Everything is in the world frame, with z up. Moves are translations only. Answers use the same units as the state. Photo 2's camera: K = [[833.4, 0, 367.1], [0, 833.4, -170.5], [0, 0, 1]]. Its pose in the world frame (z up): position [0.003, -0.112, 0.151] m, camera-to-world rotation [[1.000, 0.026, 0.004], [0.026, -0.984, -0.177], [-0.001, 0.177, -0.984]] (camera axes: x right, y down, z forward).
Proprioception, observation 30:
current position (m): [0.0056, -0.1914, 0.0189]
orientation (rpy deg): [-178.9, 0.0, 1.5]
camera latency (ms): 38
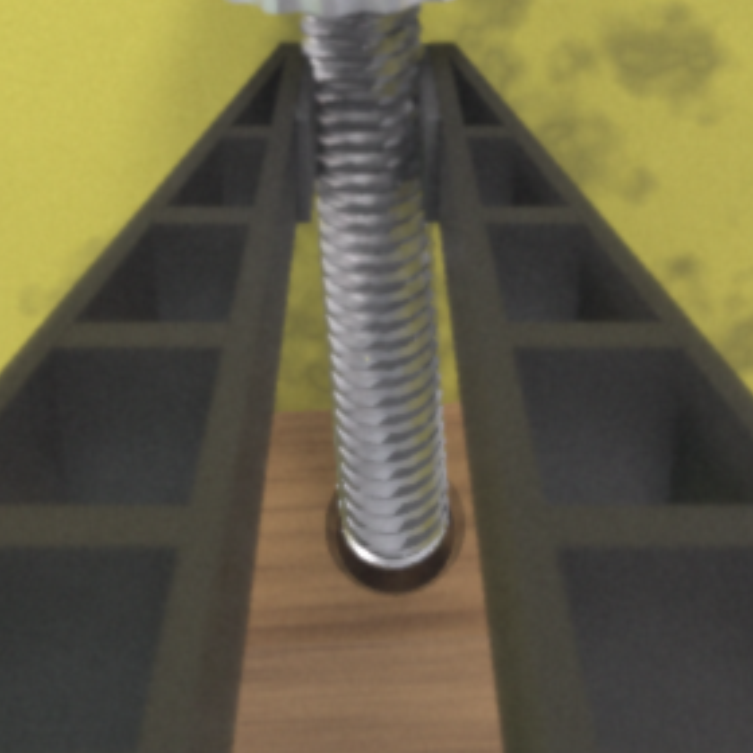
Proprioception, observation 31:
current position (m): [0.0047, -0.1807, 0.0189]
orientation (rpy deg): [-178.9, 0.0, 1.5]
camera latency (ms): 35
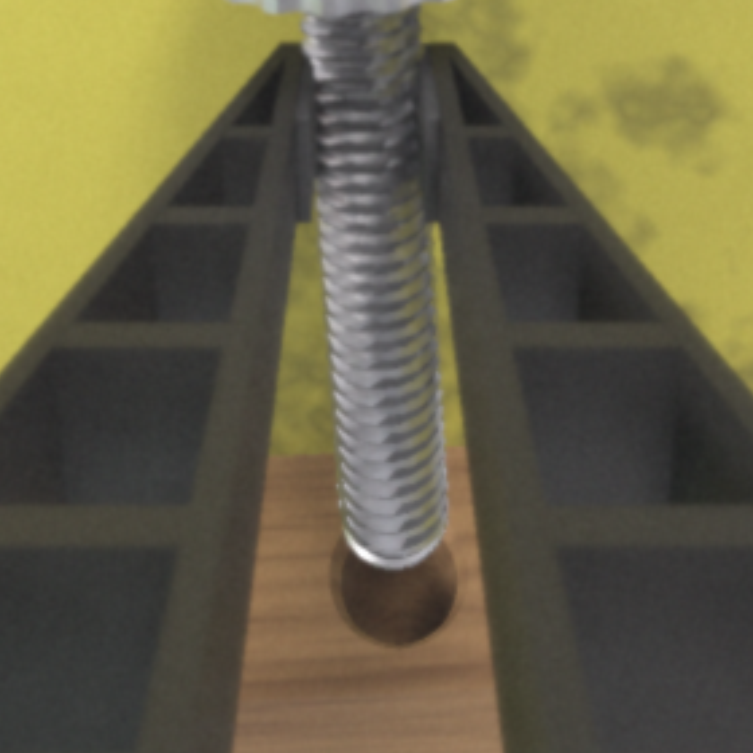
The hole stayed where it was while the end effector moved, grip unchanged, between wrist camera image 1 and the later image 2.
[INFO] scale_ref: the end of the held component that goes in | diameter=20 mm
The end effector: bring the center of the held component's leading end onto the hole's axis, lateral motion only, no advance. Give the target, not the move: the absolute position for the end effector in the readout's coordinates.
[0.0047, -0.1807, 0.0186]
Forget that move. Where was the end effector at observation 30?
[0.0056, -0.1914, 0.0189]
